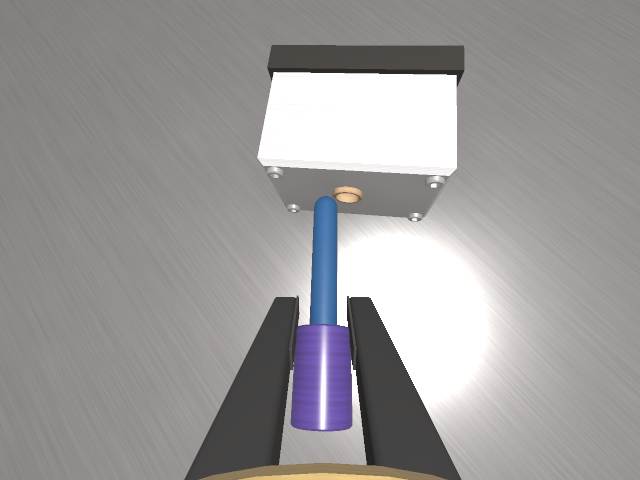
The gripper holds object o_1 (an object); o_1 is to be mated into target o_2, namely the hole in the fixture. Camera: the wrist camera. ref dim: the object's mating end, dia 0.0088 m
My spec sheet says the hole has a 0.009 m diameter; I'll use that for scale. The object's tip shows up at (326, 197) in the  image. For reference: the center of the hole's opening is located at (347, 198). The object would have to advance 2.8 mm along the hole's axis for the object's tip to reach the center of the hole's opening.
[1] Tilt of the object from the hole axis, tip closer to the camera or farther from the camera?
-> Farther

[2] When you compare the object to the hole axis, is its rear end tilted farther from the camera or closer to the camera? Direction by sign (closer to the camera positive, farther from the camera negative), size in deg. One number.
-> 8

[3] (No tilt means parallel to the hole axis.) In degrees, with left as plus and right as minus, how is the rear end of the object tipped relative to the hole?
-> -5°

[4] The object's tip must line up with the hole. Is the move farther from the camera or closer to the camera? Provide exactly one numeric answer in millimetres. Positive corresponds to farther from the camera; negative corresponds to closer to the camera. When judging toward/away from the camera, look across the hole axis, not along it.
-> 4.6
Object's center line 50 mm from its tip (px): (323, 337)
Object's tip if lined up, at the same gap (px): (346, 204)
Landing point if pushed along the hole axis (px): (326, 191)
